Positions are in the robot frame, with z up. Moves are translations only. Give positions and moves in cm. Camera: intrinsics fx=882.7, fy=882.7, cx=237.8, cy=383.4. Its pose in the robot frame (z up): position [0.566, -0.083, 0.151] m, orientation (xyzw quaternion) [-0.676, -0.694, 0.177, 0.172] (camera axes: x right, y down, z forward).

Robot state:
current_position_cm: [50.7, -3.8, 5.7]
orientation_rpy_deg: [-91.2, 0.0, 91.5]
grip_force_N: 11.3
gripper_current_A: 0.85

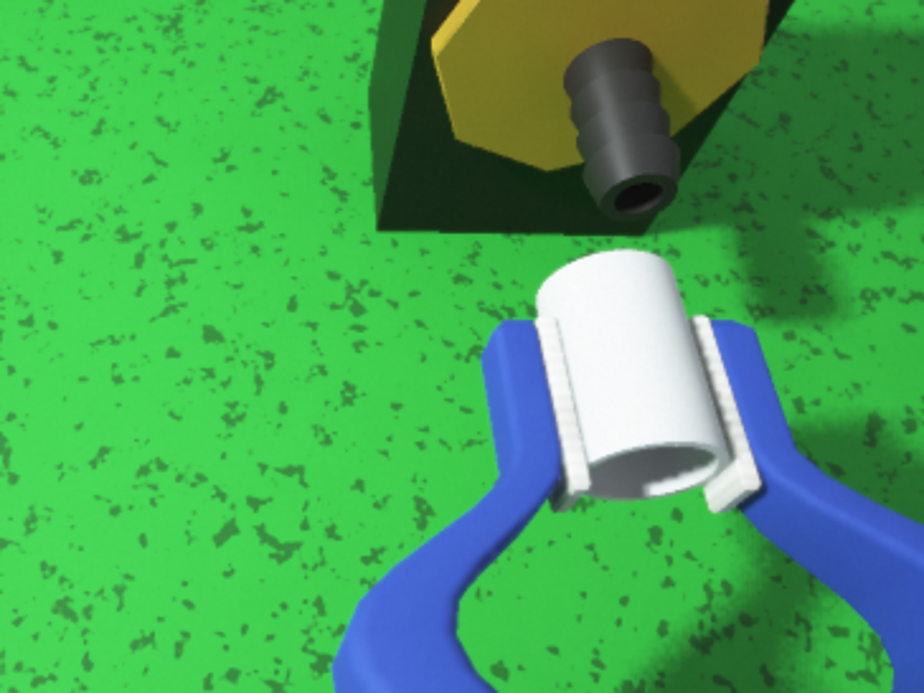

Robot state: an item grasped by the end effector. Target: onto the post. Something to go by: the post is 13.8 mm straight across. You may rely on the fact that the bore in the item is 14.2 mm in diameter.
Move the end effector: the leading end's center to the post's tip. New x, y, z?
[48.4, -2.5, 4.7]
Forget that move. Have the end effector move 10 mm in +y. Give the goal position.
[50.7, -2.8, 5.7]
